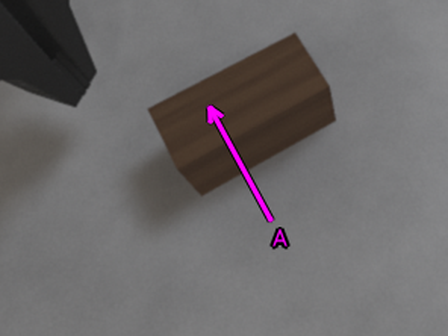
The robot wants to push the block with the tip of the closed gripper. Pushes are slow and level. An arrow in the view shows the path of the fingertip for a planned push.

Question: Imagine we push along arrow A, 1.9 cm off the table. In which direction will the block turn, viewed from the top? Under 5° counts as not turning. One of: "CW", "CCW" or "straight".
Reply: CW
